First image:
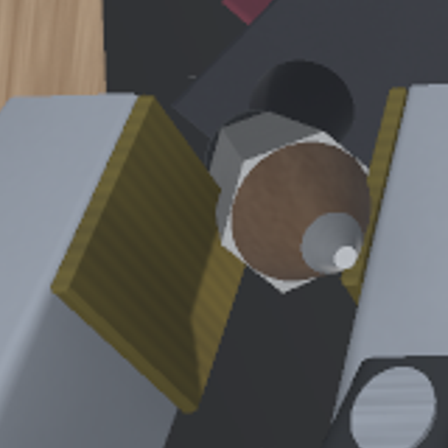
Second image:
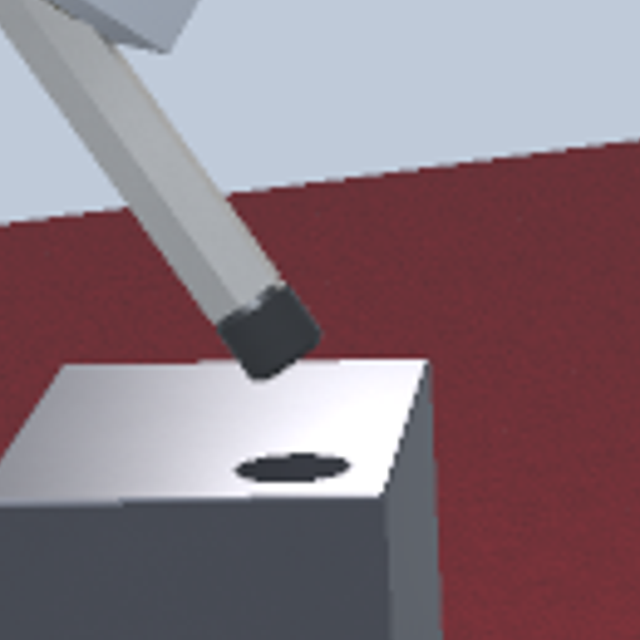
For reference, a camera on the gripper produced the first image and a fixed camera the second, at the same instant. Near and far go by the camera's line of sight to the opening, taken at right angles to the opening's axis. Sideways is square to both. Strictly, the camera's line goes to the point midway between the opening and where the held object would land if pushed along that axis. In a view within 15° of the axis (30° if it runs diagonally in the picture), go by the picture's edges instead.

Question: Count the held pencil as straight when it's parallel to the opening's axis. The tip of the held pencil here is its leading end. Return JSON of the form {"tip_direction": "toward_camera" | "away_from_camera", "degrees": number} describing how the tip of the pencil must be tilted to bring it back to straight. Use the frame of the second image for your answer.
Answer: {"tip_direction": "away_from_camera", "degrees": 7}
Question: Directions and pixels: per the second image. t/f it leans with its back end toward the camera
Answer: false
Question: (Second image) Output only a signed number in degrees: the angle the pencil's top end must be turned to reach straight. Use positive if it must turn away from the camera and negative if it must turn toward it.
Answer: -7
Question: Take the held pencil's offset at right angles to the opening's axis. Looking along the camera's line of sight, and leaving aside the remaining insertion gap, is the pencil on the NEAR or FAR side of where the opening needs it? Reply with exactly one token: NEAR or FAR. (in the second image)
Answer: NEAR
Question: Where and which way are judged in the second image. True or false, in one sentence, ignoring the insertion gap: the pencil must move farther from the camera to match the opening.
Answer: True, it must move farther from the camera.
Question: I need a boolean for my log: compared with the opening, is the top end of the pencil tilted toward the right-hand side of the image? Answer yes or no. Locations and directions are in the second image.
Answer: no
